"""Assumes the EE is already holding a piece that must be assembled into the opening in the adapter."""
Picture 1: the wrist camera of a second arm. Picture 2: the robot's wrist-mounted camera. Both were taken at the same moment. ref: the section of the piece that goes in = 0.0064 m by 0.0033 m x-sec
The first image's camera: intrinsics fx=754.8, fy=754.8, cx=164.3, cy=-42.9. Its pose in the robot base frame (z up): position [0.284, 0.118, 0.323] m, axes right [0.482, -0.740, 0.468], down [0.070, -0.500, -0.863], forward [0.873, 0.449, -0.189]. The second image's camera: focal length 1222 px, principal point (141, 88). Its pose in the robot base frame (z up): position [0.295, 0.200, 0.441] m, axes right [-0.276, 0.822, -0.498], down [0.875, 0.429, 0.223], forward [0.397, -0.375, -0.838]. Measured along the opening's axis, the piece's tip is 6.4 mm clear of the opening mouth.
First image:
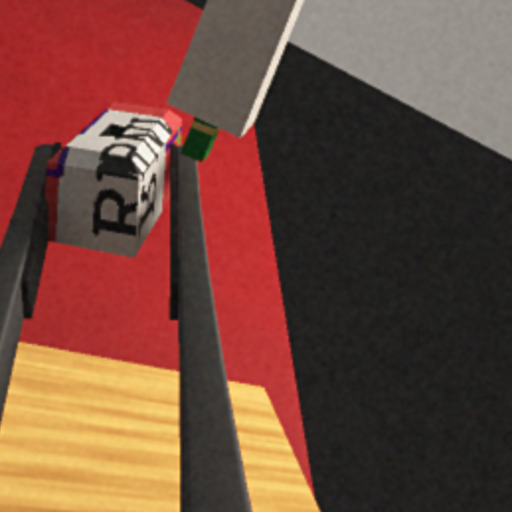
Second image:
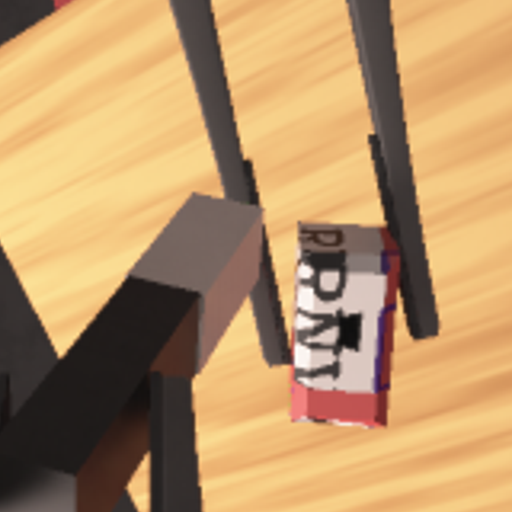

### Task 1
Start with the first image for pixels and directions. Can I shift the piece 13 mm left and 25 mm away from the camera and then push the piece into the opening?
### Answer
No. Tilt the piece's rear end 18° left and 3° toward the camera, pivoting on its tip. Roll it 3° counterclockwise, as seen from its rear end. Then make that move, and slide it straight in.
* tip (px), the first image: (195, 154)
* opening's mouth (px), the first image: (114, 130)
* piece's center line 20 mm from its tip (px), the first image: (246, 27)
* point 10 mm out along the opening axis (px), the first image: (117, 76)
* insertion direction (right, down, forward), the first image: [-0.07, 0.99, 0.12]
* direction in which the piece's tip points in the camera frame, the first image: [-0.37, 0.93, 0.07]
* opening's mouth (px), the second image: (349, 331)
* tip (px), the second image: (238, 216)
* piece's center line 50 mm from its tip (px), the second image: (112, 396)
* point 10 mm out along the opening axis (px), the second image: (354, 360)
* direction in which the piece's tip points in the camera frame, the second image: [0.37, -0.34, 0.87]
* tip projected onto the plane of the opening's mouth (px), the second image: (239, 202)
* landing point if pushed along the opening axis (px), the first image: (192, 196)
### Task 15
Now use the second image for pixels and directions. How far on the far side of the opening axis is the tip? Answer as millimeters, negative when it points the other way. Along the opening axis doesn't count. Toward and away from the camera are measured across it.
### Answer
-23
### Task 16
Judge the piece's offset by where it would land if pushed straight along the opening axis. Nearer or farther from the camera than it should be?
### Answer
nearer
